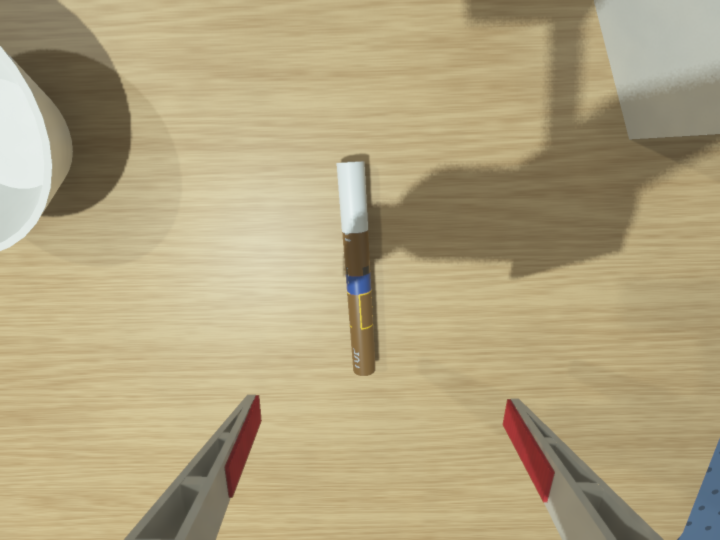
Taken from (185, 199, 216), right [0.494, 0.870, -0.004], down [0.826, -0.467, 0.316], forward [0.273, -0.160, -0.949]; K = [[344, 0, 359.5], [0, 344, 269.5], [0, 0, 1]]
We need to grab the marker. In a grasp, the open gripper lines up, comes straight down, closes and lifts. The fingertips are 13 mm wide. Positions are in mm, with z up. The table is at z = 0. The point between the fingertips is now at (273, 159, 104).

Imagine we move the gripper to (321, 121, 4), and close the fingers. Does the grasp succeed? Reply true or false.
false

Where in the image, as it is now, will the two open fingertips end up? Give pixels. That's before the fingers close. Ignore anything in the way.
(293, 381) and (426, 383)

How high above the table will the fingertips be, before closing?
4 mm

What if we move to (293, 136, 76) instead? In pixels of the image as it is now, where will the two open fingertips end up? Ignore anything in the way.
(261, 416) and (454, 419)

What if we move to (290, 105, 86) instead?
(199, 452) and (398, 455)

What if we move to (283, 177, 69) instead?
(321, 359) and (517, 362)

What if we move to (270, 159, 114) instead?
(249, 420) and (512, 424)

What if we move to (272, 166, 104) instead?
(273, 399) and (519, 403)

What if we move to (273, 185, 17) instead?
(332, 294) and (487, 297)

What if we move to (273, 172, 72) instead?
(301, 350) and (503, 353)
